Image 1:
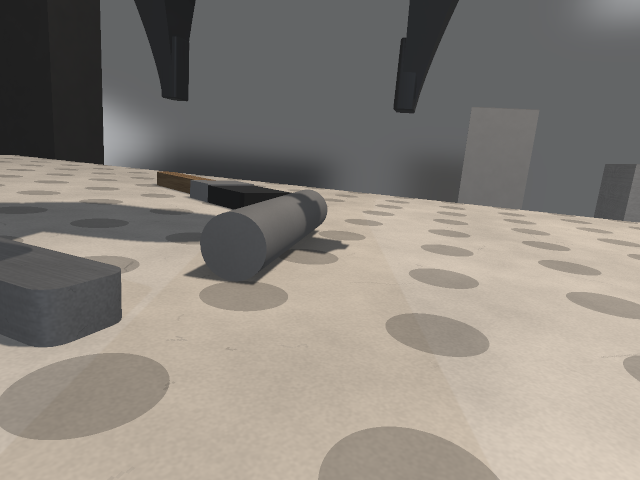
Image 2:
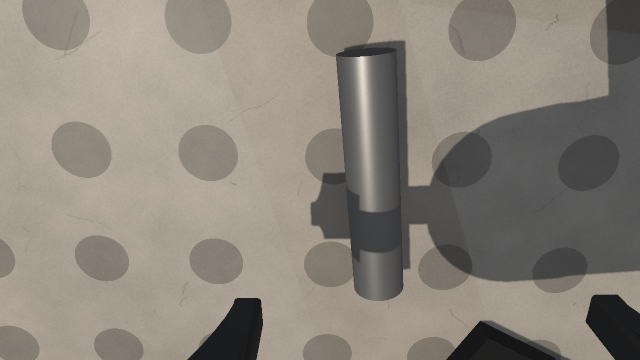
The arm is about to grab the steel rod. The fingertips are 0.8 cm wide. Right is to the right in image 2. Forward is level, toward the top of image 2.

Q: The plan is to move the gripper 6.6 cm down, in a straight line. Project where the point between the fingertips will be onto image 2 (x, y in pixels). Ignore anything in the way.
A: (394, 213)

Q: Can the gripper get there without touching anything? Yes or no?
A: No
